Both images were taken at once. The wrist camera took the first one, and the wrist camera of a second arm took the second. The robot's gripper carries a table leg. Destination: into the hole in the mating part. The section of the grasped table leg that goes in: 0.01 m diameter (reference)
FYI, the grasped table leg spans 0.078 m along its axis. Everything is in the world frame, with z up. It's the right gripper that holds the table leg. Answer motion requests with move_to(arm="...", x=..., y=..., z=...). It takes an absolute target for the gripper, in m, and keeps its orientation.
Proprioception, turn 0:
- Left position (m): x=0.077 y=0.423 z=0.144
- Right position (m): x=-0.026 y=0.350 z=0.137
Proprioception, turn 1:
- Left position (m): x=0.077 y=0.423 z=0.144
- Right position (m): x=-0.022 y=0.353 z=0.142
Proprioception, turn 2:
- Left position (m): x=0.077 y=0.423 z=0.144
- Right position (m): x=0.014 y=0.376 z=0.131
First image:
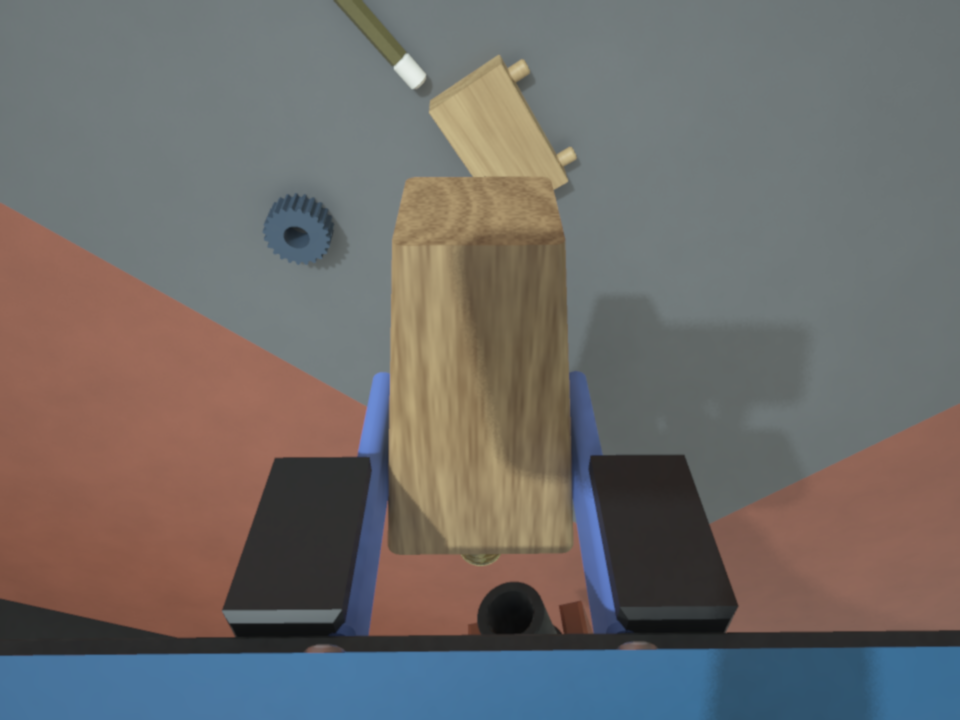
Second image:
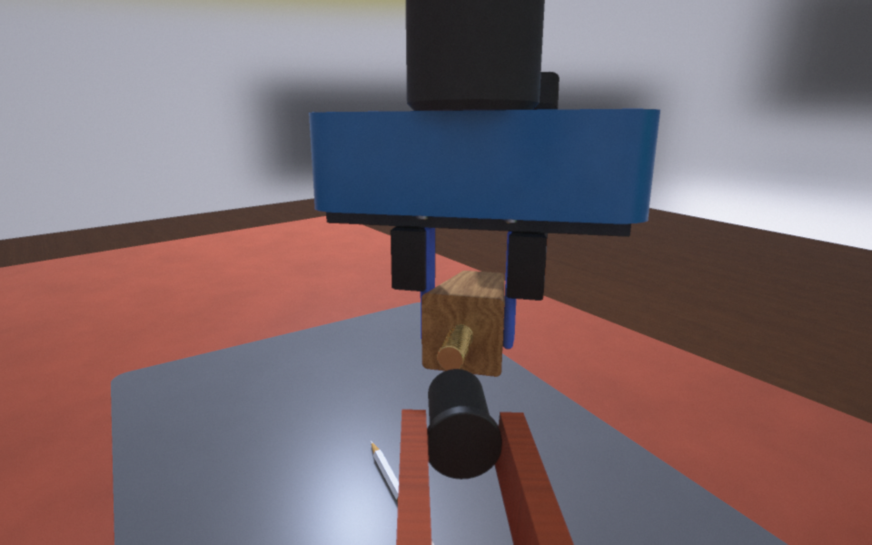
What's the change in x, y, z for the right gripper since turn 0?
x=0.040 y=0.026 z=-0.006

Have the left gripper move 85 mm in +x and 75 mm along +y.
move_to(arm="left", x=0.162, y=0.498, z=0.144)
